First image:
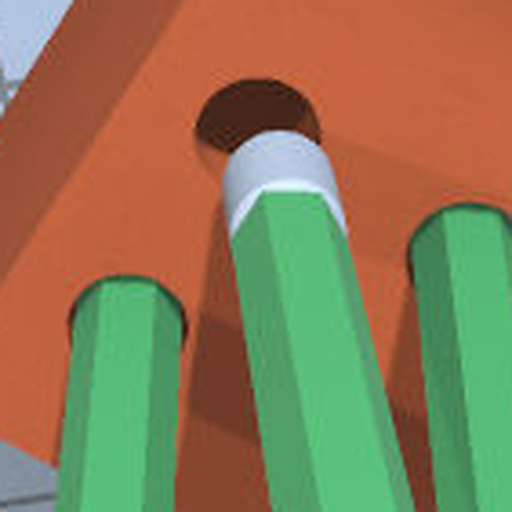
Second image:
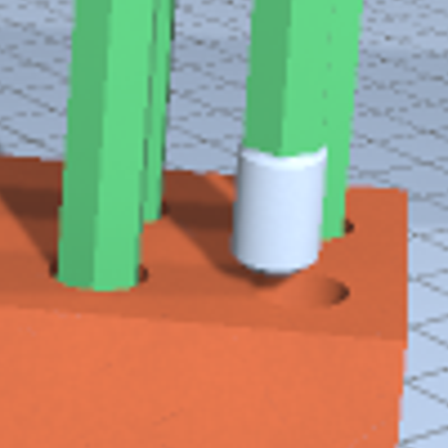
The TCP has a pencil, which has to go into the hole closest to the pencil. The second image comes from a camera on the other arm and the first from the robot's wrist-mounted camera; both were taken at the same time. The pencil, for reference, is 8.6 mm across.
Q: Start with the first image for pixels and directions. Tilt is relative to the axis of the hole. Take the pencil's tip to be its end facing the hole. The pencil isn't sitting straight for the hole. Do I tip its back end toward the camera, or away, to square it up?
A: Away

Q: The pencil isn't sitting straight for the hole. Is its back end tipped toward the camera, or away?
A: Toward

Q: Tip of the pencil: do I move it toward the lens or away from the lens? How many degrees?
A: Toward the lens, 5°

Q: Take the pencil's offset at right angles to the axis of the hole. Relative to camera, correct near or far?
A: Near

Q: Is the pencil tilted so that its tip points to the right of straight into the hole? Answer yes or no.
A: no

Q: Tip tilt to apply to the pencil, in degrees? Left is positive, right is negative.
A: -4°

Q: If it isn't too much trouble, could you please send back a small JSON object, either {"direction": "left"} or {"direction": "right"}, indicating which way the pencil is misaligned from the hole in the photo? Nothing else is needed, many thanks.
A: {"direction": "right"}

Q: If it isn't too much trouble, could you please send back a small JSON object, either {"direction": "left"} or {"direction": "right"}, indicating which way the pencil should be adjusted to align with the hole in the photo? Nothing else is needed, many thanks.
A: {"direction": "left"}
